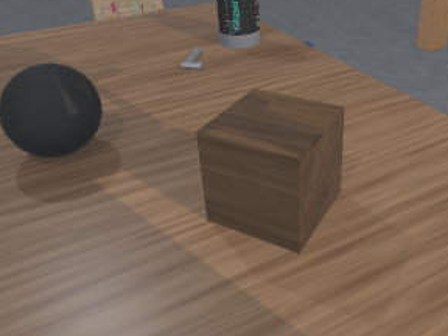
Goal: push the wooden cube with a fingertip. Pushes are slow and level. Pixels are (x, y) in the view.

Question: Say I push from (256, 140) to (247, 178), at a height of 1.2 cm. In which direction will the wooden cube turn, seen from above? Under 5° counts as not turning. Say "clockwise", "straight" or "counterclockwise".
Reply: counterclockwise
